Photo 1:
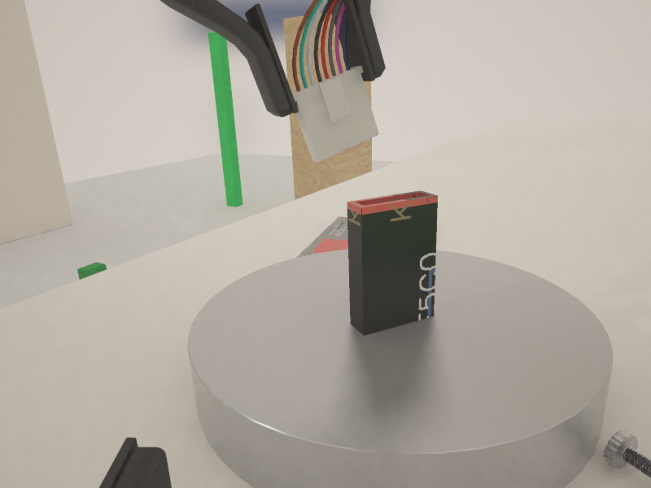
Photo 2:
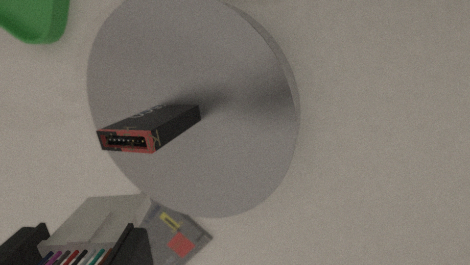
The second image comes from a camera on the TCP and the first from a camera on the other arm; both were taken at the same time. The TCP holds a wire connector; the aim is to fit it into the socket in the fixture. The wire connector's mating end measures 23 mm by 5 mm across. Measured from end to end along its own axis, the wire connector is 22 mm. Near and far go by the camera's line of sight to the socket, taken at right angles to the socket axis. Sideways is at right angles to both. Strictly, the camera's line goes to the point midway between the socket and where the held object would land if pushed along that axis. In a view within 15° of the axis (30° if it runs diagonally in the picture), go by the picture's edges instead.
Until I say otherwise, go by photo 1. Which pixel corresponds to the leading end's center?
(346, 147)
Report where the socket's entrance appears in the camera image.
(392, 198)
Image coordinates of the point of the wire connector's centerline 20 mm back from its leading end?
(326, 86)
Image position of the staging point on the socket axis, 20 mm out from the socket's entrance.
(393, 131)
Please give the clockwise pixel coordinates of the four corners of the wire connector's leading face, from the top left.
(312, 161), (372, 133), (379, 134), (318, 163)
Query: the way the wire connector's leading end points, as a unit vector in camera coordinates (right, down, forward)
[0.33, 0.86, 0.40]
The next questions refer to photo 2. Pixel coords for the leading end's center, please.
(120, 200)
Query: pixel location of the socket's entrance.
(123, 141)
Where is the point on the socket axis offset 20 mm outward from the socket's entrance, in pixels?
(77, 166)
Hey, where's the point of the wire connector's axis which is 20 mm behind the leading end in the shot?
(85, 245)
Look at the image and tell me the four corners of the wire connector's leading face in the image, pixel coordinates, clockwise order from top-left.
(87, 196), (148, 192), (152, 204), (92, 207)
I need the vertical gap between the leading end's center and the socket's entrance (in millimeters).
14.3 mm
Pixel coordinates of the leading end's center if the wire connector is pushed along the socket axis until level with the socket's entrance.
(146, 179)
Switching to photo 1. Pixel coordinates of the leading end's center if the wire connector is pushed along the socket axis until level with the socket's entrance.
(347, 191)
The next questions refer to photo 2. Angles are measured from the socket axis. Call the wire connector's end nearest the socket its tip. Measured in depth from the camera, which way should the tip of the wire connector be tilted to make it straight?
Toward the camera
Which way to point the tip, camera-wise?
Toward the camera.
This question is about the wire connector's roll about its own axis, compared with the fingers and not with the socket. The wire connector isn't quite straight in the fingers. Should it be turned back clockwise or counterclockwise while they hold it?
It should be turned back clockwise, 4 degrees.
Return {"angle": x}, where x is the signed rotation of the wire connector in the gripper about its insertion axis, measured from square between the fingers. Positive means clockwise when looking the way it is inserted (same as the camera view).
{"angle": -4}
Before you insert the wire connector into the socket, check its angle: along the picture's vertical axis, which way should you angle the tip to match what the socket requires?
Down
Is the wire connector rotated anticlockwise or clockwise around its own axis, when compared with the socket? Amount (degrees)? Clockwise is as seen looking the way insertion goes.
clockwise, 1°
